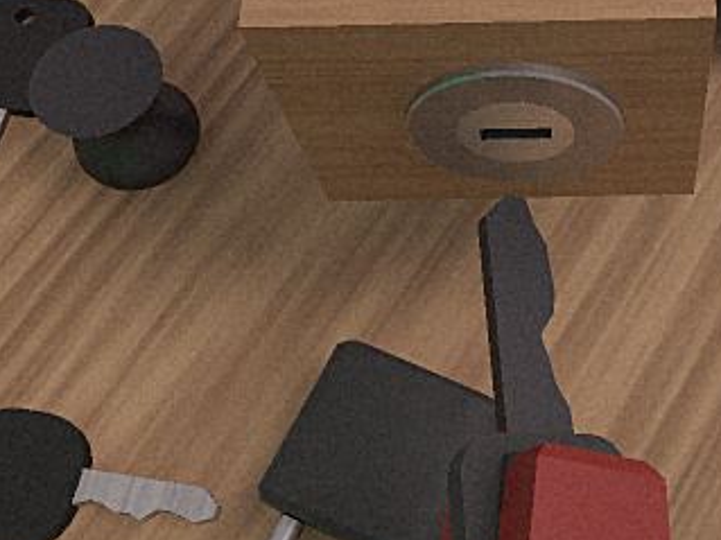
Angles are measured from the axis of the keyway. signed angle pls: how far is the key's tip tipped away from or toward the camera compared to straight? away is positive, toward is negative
-1.8°

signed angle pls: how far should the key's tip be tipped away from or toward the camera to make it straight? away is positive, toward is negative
+1.8°

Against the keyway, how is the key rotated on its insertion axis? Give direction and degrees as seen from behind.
Clockwise 33.2°

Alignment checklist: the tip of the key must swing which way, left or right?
right
